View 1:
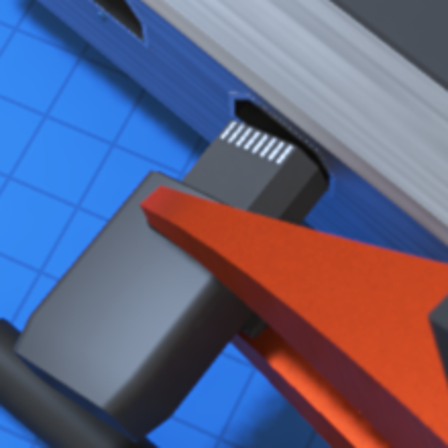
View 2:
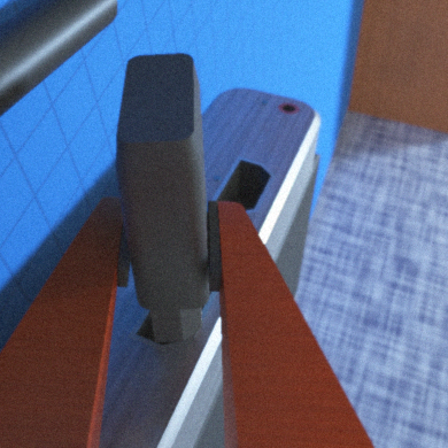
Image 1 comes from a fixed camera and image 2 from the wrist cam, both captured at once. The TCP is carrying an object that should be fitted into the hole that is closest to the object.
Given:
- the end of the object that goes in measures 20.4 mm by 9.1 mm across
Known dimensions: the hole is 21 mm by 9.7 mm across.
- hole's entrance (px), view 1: (281, 139)
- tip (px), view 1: (273, 149)
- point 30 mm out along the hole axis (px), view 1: (153, 265)
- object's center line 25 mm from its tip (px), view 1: (179, 266)
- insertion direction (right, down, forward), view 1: [0.67, -0.69, 0.26]
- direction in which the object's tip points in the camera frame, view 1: [0.60, -0.77, 0.23]
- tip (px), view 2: (179, 298)
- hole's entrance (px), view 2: (179, 304)
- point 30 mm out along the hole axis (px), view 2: (182, 192)
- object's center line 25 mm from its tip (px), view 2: (170, 211)
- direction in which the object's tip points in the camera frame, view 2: [0.08, 0.81, 0.58]
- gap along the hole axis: 2 mm
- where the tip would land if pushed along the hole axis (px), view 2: (179, 305)
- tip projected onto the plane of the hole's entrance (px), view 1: (282, 140)
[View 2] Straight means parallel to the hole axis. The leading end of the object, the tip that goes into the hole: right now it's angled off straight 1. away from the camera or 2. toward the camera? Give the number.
1
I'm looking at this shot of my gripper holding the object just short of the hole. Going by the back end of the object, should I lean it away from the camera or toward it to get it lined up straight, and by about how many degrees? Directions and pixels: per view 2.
Away from the camera, 4°
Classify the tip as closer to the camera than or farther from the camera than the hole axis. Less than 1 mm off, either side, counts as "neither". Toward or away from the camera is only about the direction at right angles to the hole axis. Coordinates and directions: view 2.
neither
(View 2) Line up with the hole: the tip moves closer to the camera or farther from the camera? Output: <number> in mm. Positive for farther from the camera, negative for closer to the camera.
0
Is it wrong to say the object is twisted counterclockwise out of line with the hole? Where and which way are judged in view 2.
No
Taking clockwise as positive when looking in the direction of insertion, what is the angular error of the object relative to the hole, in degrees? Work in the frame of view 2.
-23°
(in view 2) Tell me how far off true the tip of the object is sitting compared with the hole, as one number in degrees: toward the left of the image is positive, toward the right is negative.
-5°
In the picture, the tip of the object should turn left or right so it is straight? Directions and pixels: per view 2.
left
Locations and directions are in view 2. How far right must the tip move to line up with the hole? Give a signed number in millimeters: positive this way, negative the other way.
0
